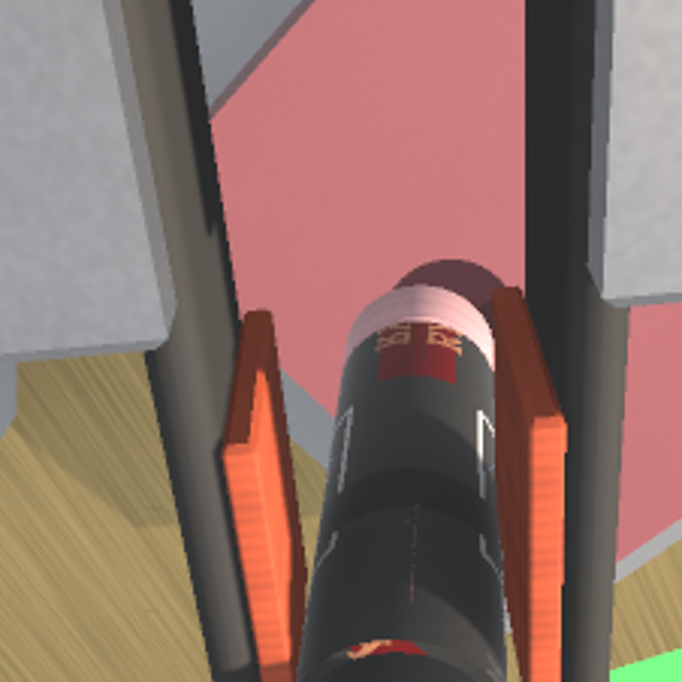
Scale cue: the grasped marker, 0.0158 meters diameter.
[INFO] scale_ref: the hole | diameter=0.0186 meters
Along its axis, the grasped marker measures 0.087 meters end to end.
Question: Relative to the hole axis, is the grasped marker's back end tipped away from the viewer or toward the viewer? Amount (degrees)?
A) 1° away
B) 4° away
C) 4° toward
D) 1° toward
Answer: B
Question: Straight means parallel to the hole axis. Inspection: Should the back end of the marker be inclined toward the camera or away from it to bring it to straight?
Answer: The back end should be inclined 4° toward the camera.
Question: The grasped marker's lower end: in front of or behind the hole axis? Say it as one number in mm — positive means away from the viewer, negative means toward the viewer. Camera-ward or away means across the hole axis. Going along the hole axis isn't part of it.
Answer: -12.4
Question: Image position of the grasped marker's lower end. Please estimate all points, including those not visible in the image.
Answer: [419, 350]
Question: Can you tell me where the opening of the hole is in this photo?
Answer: [449, 325]
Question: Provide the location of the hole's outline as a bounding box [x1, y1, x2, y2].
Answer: [381, 259, 517, 387]
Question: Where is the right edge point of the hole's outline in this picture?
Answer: [517, 327]
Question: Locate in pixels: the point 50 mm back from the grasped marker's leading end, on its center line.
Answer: [402, 671]
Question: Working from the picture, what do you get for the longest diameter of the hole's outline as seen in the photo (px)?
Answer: 136 px
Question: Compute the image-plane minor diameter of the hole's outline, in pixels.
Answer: 128 px
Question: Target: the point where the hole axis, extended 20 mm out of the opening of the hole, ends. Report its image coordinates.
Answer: [448, 391]
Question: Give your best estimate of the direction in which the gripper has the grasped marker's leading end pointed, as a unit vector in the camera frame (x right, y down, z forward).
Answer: [0.07, -0.67, 0.74]
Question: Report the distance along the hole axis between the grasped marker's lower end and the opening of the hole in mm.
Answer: 35.6 mm
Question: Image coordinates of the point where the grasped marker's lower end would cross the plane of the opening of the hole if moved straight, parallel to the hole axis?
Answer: [426, 235]
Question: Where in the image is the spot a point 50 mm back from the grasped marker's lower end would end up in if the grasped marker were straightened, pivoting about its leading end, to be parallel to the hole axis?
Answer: [402, 636]
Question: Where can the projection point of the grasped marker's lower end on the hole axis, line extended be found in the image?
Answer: [447, 453]
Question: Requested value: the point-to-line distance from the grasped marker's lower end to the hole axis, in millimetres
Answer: 12.8 mm
